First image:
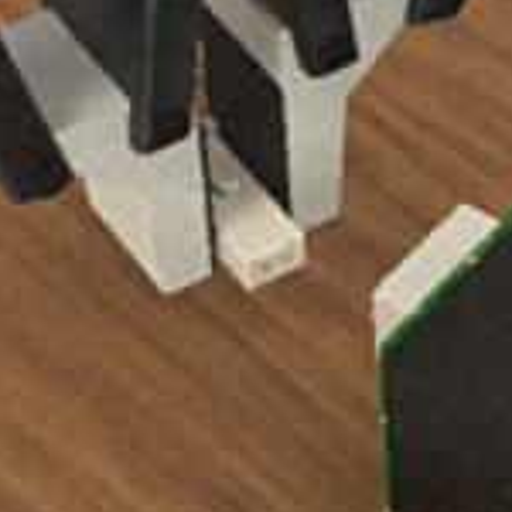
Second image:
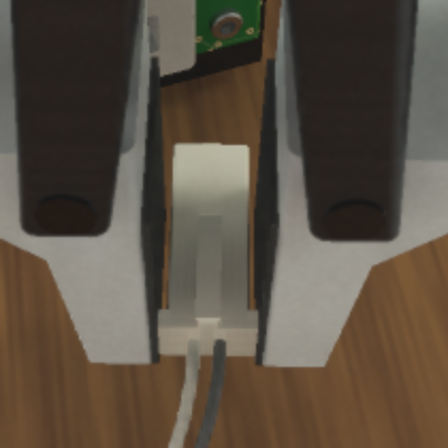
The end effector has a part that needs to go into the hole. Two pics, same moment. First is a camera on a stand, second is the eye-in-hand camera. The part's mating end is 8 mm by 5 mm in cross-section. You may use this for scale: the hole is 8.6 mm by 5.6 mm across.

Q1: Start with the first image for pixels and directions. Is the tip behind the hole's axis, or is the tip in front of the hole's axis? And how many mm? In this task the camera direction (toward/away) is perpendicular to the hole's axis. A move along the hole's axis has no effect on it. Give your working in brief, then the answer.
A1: The first image: tip at [276, 263], hole at [419, 290]
The second image: tip at [210, 157], hole at [123, 42]
Let g be the gap along the axis, d the offset away from the first image's camera, and s the offset downward in the first image
s ≈ 4.8 mm
In the first image it looks 16.1 mm out along the axis: 0.91 g - 0.42 d = 16.1
In the second image it looks 3.5 mm across the axis (right is positive): -0.78 d + 0.63 s = 3.5
Solving: g = 17.4 mm, d = -0.6 mm
Final answer: in front, 0.6 mm

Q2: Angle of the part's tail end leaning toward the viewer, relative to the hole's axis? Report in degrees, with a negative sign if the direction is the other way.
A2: -13

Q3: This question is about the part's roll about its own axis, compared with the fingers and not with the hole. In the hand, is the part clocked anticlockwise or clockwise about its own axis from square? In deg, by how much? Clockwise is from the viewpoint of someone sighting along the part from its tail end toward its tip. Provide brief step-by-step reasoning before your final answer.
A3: Across its tip, its midline runs from [246, 277] to [306, 249]
Square in the fingers, that would run from [246, 277] to [306, 249]
So it's rolled about 0°
Final answer: 0 degrees

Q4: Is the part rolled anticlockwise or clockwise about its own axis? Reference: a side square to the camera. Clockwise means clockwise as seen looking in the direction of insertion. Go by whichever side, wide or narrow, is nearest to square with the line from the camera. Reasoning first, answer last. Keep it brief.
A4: Across its tip, its midline runs from [246, 277] to [306, 249]
Square to the camera, that would run from [250, 286] to [302, 240]
So it's rolled about 24° anticlockwise
Final answer: anticlockwise

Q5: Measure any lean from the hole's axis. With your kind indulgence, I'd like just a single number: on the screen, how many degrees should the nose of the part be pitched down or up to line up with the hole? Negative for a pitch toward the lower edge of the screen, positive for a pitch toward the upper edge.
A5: +17°

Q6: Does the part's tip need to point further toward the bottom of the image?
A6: No
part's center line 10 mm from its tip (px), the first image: [232, 212]
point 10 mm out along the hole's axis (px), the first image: [349, 254]
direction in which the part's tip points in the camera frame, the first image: [0.55, 0.59, -0.59]
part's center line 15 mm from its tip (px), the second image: [208, 273]
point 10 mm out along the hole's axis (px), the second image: [151, 104]
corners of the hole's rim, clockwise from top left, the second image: [85, 33], [158, 14], [160, 51], [90, 69]
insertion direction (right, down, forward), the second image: [-0.34, -0.81, 0.47]
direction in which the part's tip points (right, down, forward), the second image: [0.02, -0.86, 0.51]
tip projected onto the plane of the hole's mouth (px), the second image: [159, 48]
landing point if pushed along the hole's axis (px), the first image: [398, 326]

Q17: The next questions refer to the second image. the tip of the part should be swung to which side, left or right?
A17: left
